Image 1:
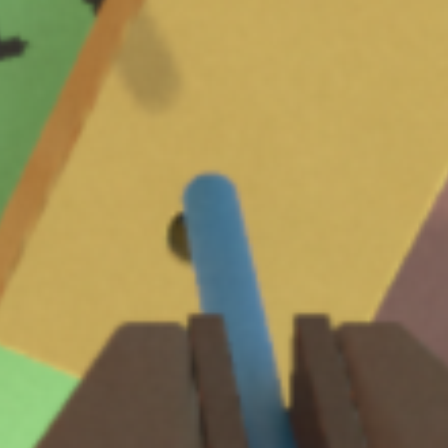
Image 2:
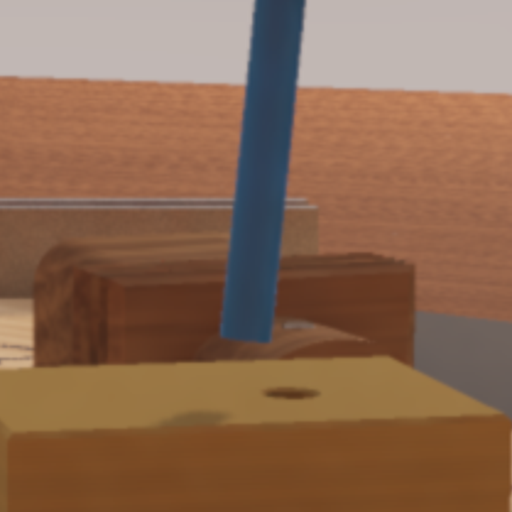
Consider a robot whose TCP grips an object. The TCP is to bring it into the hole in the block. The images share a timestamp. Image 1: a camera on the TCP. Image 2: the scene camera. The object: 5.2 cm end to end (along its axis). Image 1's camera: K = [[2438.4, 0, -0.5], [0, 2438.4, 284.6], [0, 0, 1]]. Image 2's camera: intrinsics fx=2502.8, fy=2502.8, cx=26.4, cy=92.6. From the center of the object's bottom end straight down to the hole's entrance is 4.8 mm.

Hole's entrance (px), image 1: [195, 236]
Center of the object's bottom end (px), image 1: [209, 198]
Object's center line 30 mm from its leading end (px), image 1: [247, 383]
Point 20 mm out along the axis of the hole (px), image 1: [219, 322]
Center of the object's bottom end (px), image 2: [245, 338]
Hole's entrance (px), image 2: [290, 393]
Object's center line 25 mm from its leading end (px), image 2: [277, 30]
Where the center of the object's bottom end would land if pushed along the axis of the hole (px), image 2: [244, 397]
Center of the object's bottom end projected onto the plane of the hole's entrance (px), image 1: [204, 180]

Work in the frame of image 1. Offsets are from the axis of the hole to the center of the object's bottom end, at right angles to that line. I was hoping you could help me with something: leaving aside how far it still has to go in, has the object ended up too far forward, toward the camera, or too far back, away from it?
forward

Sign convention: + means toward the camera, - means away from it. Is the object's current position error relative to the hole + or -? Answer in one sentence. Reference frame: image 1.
The error is +.

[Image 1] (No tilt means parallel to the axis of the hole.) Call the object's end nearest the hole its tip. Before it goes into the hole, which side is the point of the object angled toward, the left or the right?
It's angled toward the right.

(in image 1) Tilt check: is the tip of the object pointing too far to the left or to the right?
right

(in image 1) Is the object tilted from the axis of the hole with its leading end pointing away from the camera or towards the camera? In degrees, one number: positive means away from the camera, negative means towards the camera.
-6.0

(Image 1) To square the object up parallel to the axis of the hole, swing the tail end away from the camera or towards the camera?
Towards

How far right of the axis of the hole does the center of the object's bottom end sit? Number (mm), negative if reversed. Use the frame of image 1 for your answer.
1.9

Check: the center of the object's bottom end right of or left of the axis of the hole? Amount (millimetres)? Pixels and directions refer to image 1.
Right, 1.9 mm
